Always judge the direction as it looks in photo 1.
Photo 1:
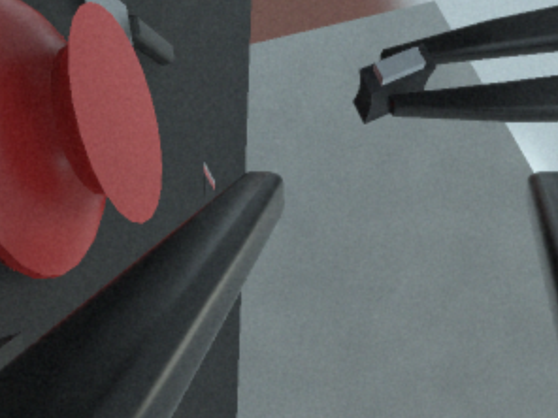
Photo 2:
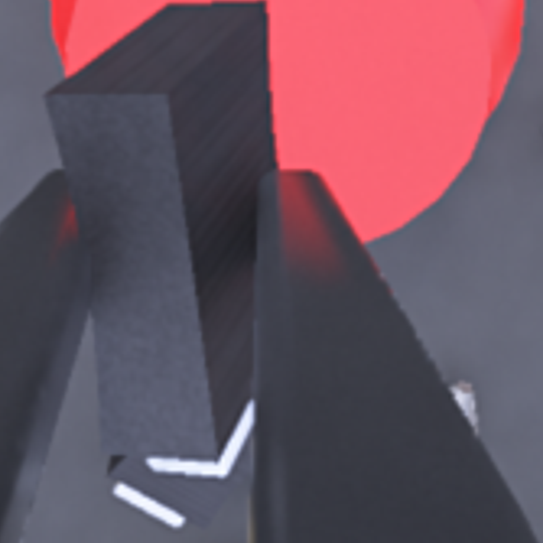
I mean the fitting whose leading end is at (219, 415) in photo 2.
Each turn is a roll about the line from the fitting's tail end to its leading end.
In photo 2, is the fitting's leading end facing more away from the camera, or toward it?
Away
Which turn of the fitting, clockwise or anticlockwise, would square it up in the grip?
Clockwise
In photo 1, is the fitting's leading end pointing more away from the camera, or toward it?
Toward
